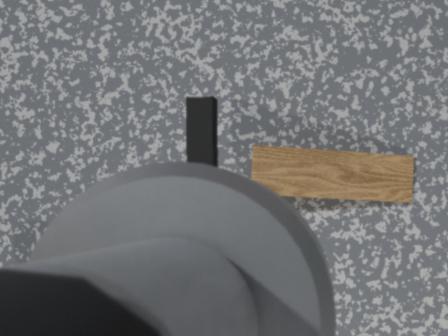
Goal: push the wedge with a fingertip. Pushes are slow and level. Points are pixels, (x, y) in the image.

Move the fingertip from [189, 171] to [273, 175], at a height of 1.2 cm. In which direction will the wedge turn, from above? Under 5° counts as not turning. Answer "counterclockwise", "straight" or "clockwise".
straight
